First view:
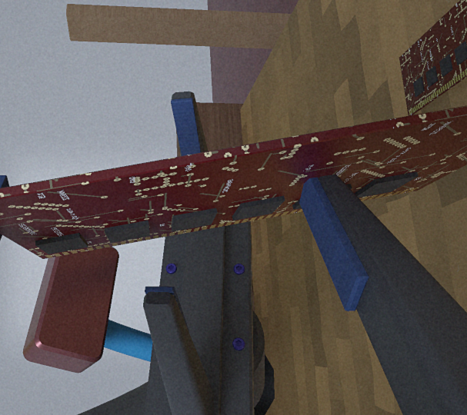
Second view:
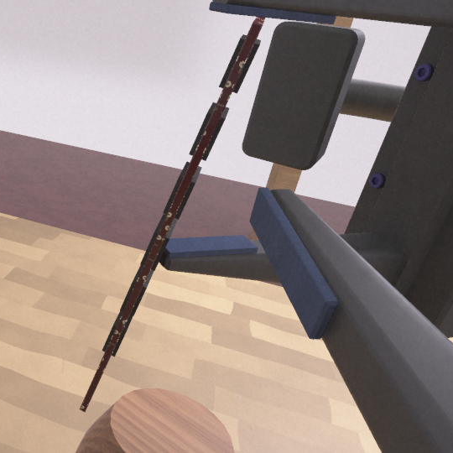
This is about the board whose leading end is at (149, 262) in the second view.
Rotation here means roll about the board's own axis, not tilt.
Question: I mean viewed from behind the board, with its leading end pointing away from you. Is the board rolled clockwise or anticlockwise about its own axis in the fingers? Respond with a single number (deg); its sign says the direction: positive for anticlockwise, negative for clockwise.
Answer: 10
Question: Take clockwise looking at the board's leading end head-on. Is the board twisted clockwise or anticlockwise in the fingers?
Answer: clockwise
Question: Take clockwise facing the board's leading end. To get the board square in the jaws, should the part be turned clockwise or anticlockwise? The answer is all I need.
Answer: anticlockwise
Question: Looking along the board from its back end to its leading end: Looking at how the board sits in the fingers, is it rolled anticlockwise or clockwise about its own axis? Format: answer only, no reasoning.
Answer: anticlockwise
